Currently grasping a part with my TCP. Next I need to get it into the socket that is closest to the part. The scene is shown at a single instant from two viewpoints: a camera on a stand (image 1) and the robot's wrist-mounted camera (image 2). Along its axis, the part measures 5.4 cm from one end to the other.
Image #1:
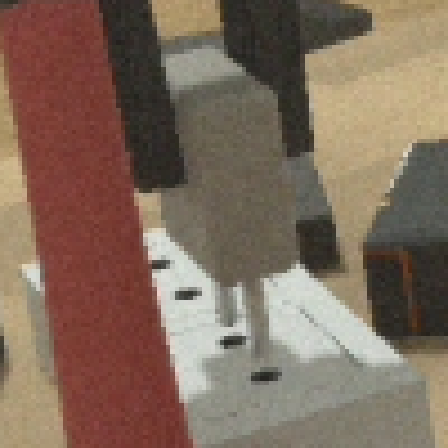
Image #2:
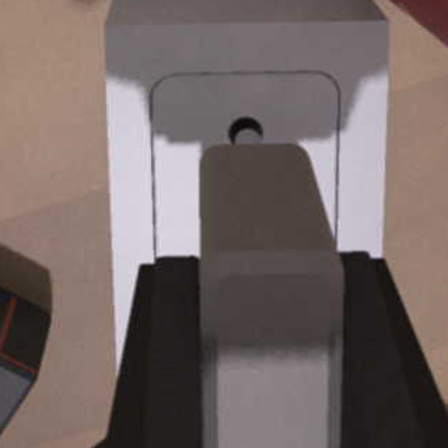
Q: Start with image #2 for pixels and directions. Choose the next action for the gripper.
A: It's lined up and straight, so guide it straight in.
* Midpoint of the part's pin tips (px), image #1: [245, 340]
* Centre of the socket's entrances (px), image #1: [248, 358]
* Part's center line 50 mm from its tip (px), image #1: [207, 93]
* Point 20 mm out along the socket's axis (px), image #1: [232, 263]
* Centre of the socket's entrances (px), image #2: [245, 183]
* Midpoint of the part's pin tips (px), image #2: [247, 191]
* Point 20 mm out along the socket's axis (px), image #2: [253, 237]
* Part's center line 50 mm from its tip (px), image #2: [270, 370]
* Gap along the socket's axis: 4 mm
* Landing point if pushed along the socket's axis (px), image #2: [246, 181]
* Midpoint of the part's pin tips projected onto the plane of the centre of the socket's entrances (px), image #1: [249, 359]
